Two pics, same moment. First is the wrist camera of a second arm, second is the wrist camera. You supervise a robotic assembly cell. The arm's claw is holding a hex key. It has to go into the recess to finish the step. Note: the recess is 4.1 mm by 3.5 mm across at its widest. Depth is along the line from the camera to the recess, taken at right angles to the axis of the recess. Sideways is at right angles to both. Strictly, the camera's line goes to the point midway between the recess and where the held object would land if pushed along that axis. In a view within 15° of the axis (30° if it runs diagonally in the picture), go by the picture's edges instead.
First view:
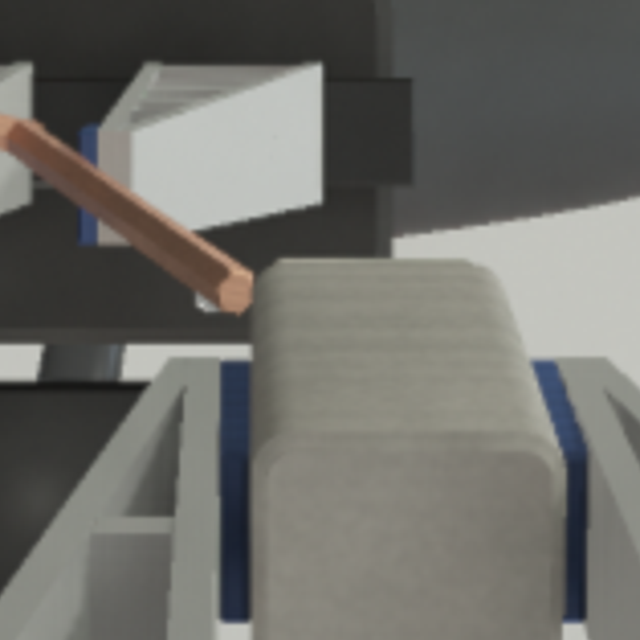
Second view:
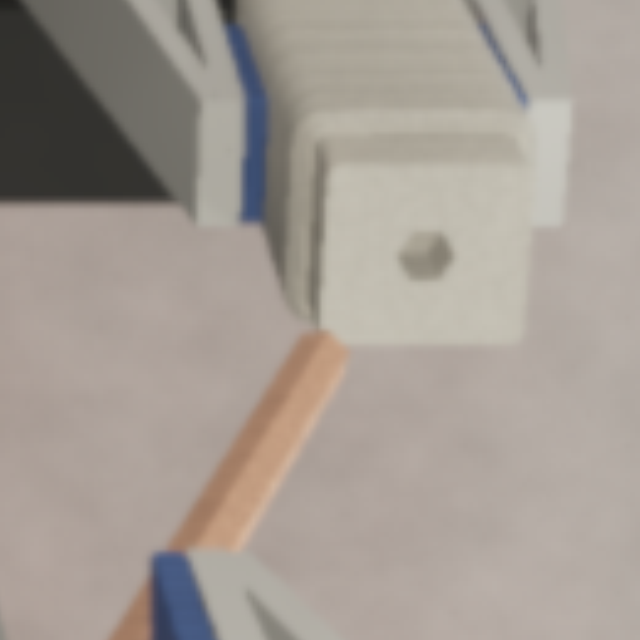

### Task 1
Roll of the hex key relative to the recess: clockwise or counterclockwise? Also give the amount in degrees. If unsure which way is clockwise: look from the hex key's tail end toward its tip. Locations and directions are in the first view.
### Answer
18 degrees counterclockwise

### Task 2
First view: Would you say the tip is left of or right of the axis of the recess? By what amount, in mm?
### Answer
9.5 mm left

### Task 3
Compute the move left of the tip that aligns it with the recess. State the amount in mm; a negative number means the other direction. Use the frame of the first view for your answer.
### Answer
-9.5

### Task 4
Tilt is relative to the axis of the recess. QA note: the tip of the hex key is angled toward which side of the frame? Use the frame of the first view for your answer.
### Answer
Right
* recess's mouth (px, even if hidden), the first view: (372, 352)
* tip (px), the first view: (236, 291)
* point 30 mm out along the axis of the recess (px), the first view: (352, 229)
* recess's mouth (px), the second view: (426, 256)
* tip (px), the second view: (323, 353)
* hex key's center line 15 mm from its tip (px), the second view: (258, 459)
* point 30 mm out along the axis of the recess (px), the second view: (520, 474)
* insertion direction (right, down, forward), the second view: [0.01, -0.33, 0.95]
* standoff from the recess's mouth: 15.9 mm
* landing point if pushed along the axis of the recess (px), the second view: (287, 246)
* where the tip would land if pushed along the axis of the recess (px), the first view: (236, 362)
